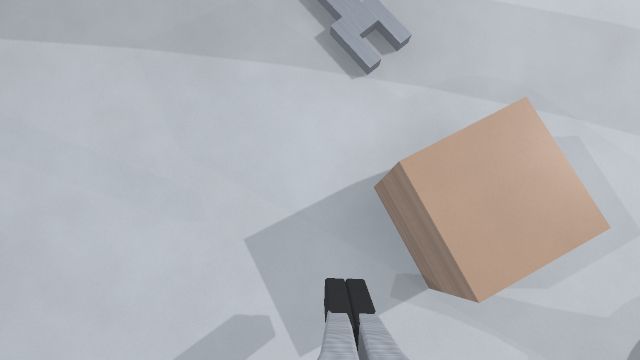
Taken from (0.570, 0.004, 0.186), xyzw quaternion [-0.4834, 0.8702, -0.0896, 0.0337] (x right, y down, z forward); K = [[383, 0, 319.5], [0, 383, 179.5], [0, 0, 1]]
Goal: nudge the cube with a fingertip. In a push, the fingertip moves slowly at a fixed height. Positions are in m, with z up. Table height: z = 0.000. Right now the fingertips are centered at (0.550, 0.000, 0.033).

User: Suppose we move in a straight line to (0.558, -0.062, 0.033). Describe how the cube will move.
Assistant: It slides, and turns clockwise by about 20° (seen from above).

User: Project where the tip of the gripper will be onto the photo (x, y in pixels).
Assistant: (461, 191)

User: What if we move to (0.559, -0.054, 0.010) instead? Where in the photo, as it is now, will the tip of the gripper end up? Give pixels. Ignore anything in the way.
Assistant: (426, 207)

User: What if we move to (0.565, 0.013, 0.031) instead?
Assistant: (294, 276)

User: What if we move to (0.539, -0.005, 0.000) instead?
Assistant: (360, 299)

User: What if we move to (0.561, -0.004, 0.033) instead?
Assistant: (337, 262)
